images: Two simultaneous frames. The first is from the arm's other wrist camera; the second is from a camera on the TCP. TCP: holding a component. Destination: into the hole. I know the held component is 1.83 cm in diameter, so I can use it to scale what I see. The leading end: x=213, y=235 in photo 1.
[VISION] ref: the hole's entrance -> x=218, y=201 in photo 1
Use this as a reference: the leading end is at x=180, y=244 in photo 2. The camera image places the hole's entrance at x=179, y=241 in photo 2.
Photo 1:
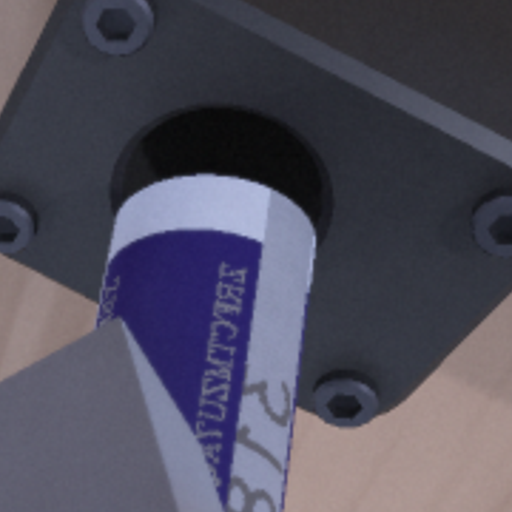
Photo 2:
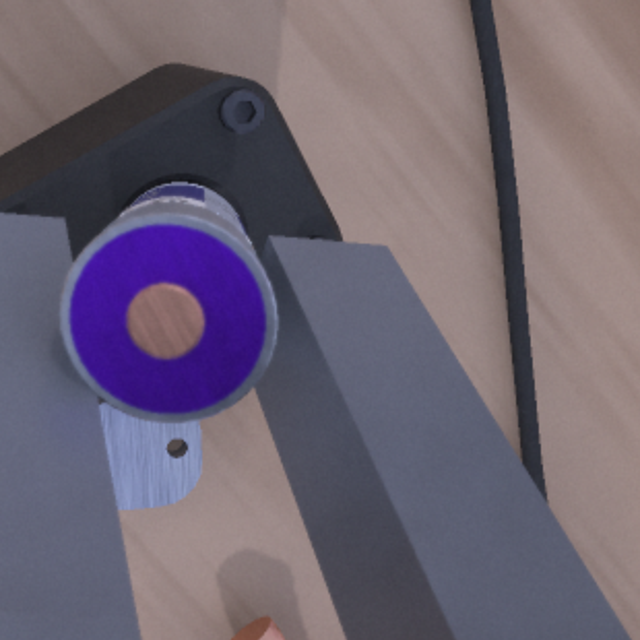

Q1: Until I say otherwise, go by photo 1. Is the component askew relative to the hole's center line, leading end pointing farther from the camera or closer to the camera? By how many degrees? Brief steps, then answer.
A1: If it were straight, the component would be seen about 36° from end-on
It's seen about 53° from end-on
Its back end leans 53 - 36 = 17° farther from the camera, so its leading end points closer to the camera
=> closer, 17°
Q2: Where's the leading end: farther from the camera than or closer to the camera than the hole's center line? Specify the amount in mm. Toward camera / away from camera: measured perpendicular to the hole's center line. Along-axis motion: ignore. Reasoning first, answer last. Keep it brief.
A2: Photo 1: leading end at x=213, y=235, hole at x=218, y=201
Photo 2: leading end at x=180, y=244, hole at x=179, y=241
Let g be the gap along the axis, d the offset away from photo 1's camera, and s the offset to the right in photo 1
s ≈ 0.4 mm
In photo 1 it looks 3.1 mm out along the axis: 0.57 g + 0.82 d = 3.1
In photo 2 it looks 0.4 mm out along the axis: 0.35 g - 0.94 d - 0.07 s = 0.4
Solving: g = 4.0 mm, d = 1.0 mm
=> farther, 1.0 mm
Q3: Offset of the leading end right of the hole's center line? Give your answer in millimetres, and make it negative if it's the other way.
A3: 0.4
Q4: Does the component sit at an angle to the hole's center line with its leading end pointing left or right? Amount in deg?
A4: left, 6°
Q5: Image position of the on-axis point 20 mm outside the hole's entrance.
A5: x=178, y=332
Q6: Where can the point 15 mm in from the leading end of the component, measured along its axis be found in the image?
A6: x=191, y=372
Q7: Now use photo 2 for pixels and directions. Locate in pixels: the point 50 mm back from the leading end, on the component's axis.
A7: x=170, y=294
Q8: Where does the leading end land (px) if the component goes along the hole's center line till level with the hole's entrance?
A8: x=173, y=238
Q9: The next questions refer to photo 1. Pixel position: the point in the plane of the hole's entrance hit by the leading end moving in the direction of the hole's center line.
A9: x=220, y=211
